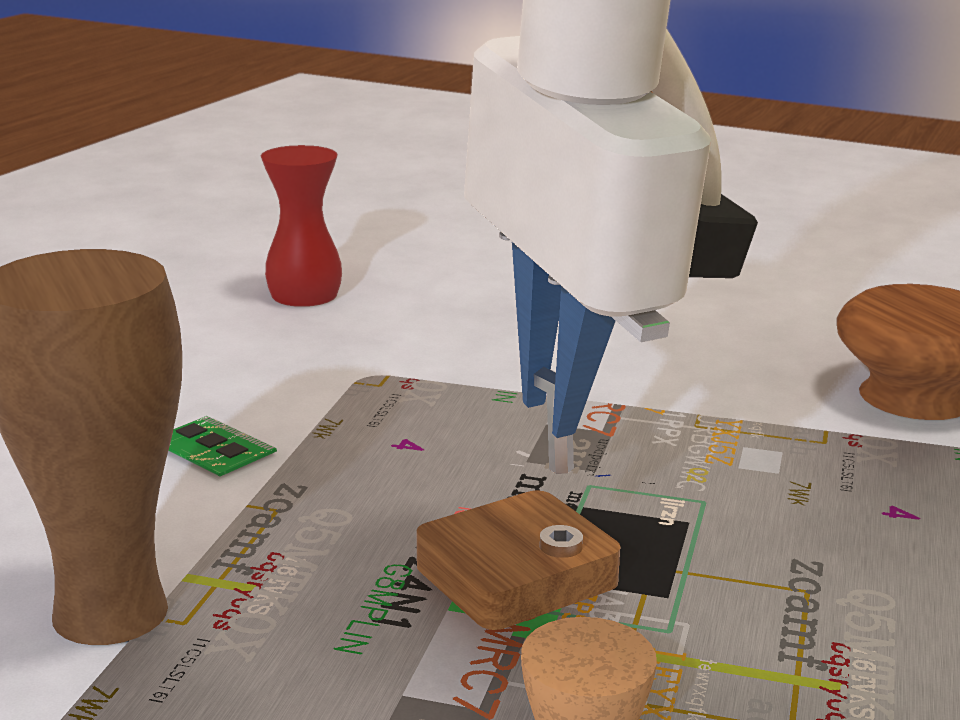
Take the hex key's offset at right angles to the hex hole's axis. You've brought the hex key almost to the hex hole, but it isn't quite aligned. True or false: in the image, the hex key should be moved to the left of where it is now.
False
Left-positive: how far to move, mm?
-1 mm
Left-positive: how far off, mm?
1 mm
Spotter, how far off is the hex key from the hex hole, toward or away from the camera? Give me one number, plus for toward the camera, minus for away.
-2 mm
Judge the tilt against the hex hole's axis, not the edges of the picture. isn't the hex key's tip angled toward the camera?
yes
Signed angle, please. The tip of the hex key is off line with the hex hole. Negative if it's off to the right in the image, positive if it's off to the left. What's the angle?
-4°
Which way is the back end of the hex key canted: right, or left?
It's canted left.
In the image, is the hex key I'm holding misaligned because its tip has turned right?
Yes
